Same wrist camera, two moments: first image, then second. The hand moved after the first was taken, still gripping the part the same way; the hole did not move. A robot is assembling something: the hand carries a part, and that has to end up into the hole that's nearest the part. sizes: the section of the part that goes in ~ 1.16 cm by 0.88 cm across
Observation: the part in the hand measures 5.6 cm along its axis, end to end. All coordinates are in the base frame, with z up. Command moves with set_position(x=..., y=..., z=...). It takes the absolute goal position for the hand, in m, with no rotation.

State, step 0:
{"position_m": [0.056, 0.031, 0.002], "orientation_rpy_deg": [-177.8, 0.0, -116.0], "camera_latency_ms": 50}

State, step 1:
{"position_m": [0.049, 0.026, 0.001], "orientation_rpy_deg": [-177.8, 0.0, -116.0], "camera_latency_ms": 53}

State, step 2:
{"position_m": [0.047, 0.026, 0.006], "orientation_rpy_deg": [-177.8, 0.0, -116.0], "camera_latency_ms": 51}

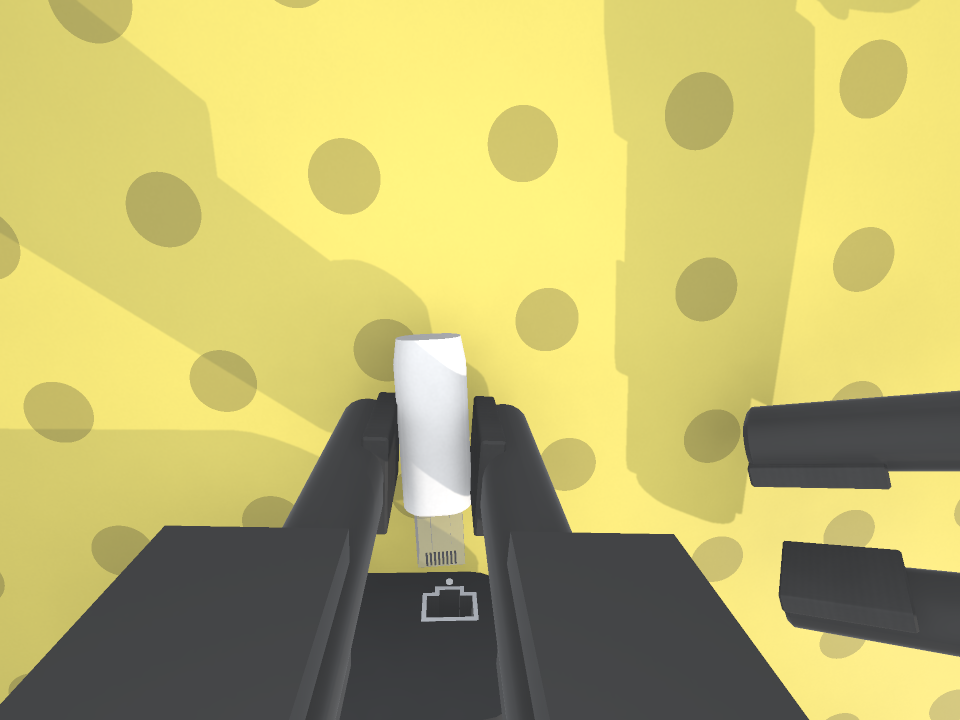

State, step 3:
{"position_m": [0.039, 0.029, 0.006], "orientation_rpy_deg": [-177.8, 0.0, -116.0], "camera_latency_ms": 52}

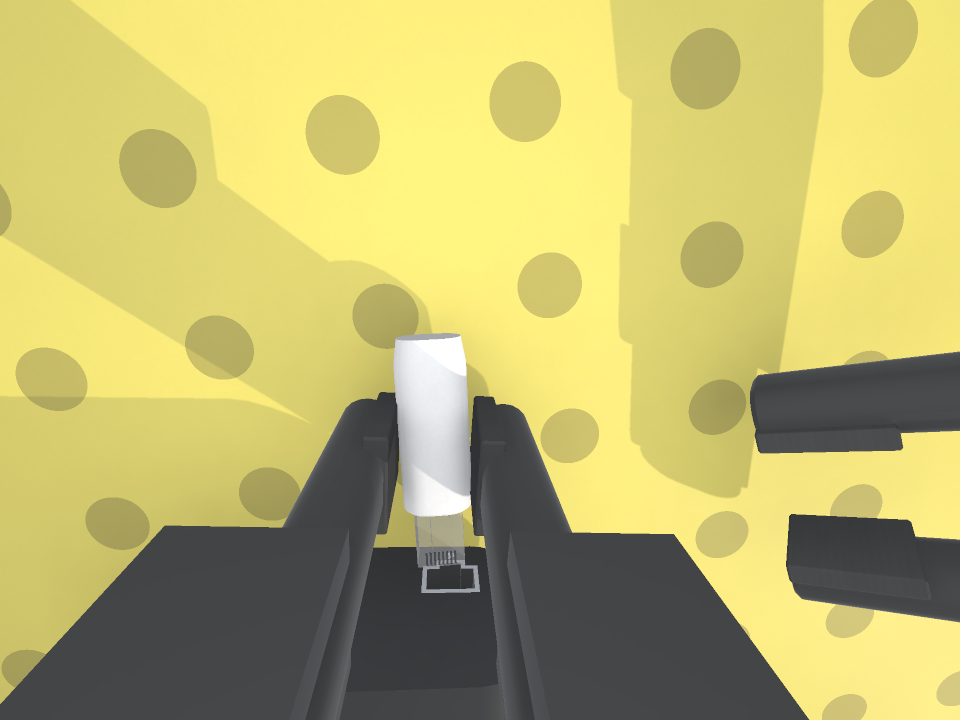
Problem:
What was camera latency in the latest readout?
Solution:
52 ms
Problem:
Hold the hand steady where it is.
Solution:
set_position(x=0.039, y=0.029, z=0.006)
